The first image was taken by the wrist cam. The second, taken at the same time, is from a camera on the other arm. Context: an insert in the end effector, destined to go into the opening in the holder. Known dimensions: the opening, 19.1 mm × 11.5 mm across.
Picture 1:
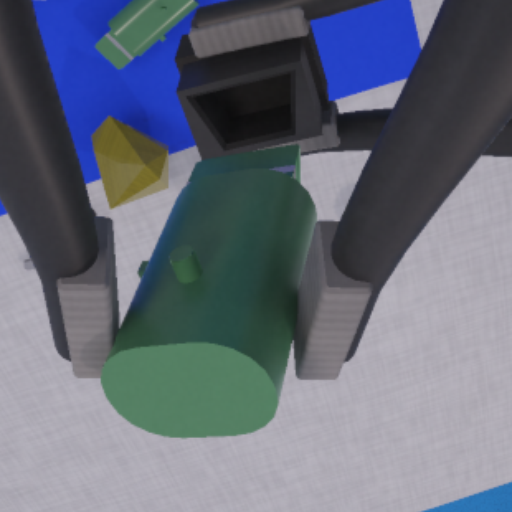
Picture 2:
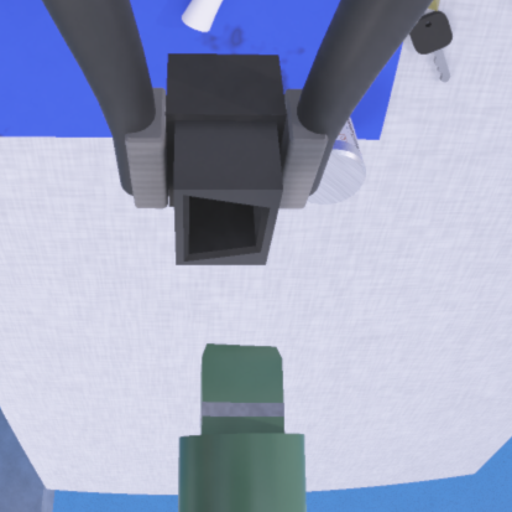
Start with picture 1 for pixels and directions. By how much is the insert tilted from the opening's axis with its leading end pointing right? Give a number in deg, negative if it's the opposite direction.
8
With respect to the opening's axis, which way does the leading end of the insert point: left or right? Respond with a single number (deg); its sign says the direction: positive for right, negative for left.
8
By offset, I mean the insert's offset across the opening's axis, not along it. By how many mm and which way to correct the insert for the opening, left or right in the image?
2 mm left
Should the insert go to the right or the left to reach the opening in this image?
The left
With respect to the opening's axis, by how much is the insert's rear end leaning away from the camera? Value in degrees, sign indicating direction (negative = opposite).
3
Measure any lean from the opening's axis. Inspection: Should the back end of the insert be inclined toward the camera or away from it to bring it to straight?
The back end should be inclined 3° toward the camera.
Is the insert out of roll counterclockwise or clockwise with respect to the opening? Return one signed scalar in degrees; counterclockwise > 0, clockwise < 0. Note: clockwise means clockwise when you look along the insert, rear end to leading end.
0
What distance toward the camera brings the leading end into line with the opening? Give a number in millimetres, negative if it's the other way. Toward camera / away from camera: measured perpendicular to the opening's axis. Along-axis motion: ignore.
1
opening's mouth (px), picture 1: [250, 113]
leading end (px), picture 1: [258, 175]
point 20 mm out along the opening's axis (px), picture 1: [244, 165]
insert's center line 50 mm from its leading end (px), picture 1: [188, 391]
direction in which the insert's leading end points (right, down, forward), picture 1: [0.23, -0.69, 0.69]
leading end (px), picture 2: [238, 354]
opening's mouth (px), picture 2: [224, 231]
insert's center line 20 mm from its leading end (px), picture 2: [240, 493]
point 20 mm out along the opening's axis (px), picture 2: [227, 348]
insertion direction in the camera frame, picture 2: [0.00, -0.80, 0.60]
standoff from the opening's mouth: 22 mm
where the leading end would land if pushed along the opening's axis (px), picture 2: [233, 224]
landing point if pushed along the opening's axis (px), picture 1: [262, 117]
